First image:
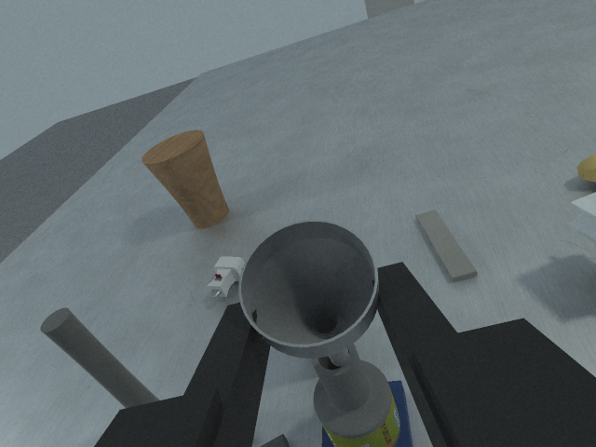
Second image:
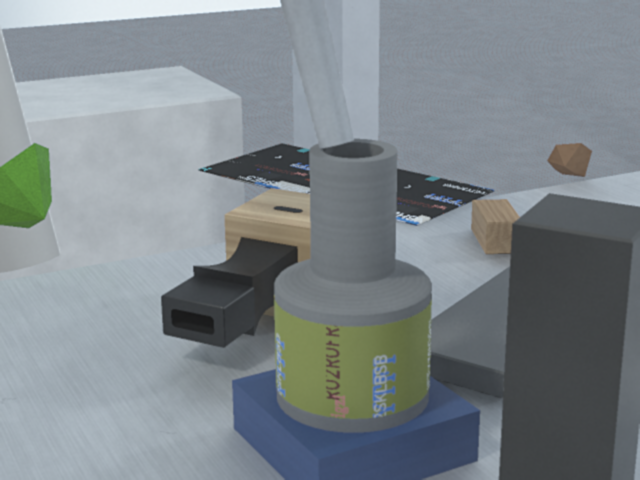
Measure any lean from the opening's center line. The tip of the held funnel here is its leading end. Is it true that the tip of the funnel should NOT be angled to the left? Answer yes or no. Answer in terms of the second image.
no
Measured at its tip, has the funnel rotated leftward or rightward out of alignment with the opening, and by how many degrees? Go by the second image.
Rightward, 14°
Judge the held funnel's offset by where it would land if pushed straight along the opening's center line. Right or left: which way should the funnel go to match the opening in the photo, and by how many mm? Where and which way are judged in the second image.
Right, 4.2 mm
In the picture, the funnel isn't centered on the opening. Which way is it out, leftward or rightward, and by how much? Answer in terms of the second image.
Leftward, 4.2 mm
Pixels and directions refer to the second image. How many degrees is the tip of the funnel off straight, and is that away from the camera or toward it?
12°, toward the camera
